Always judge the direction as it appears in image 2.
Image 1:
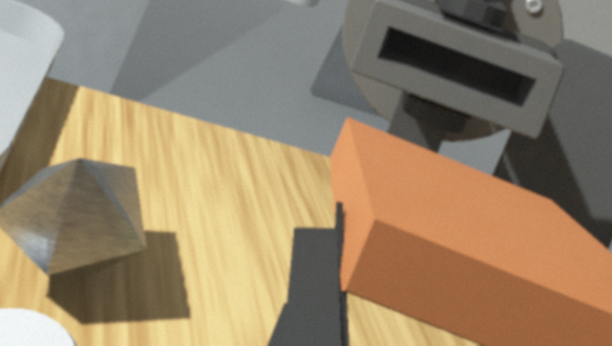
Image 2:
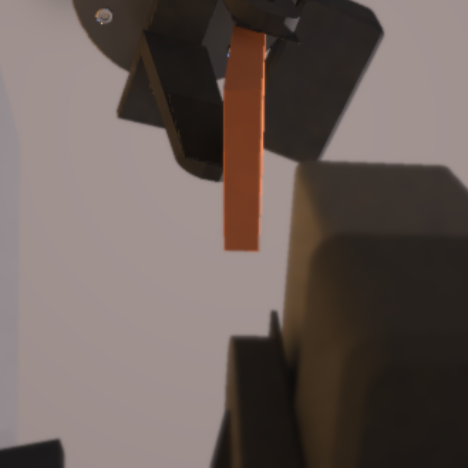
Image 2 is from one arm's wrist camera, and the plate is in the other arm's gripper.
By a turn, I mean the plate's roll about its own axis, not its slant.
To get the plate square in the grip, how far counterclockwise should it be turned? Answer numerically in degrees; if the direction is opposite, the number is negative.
-20
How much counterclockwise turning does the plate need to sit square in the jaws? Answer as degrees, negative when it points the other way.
-20
